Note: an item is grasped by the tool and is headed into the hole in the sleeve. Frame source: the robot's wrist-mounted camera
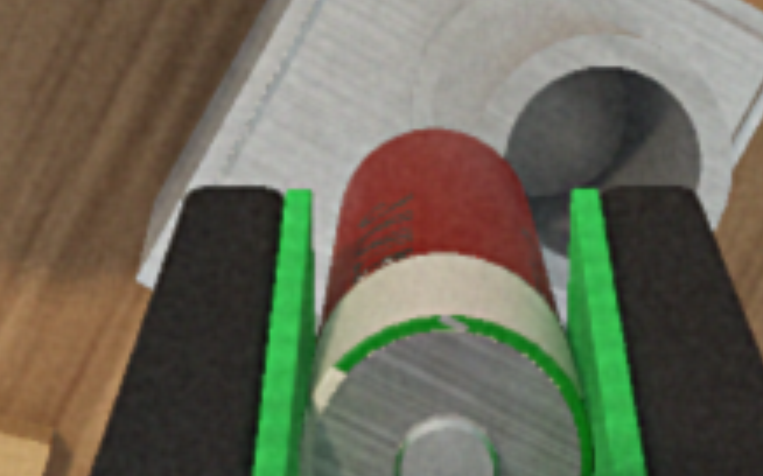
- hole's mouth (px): (603, 165)
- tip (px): (434, 220)
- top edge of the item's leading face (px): (434, 127)
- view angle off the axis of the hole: 15°
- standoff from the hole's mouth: 12 mm
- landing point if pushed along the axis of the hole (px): (418, 191)

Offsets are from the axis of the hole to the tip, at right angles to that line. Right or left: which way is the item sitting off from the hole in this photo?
left

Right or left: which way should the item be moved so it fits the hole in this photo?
right

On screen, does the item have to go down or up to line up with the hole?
Up

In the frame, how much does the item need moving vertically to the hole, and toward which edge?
2 mm, toward the top edge

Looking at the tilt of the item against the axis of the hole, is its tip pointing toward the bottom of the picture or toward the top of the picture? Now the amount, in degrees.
1° up

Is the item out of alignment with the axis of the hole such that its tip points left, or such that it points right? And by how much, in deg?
5° right

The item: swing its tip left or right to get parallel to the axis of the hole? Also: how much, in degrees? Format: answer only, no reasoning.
5° left
